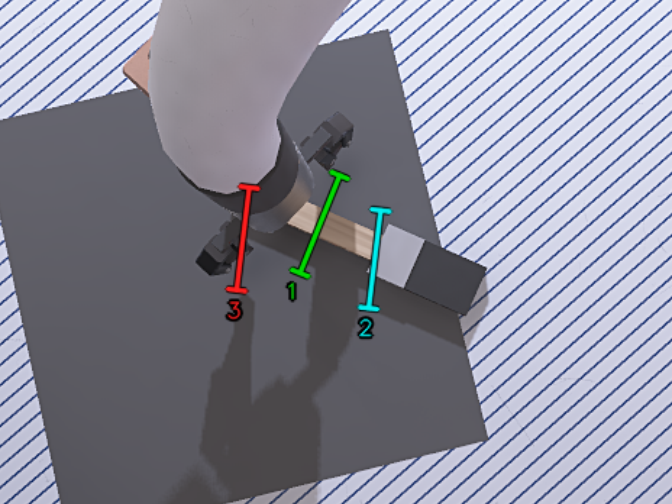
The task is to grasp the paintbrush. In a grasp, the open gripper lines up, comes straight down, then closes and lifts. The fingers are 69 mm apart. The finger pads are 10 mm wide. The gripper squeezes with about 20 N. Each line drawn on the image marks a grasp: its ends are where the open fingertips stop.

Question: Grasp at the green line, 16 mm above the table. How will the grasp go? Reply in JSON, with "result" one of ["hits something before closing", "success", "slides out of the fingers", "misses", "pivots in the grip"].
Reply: {"result": "misses"}
